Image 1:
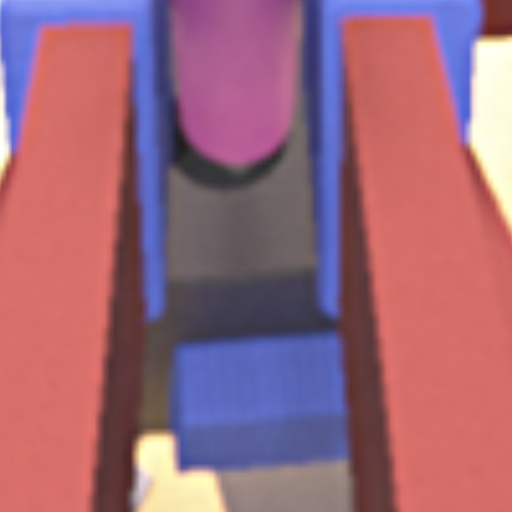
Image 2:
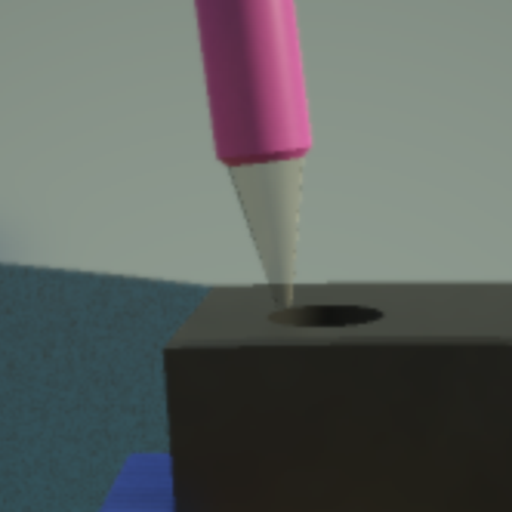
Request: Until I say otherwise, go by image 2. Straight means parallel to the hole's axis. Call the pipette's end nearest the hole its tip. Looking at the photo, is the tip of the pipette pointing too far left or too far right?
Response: It's pointing too far right.

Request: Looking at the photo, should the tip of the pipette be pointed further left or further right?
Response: It should be pointed further left.

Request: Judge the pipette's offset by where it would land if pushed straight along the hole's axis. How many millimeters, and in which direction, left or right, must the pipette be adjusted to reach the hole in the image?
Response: 4.2 mm, right
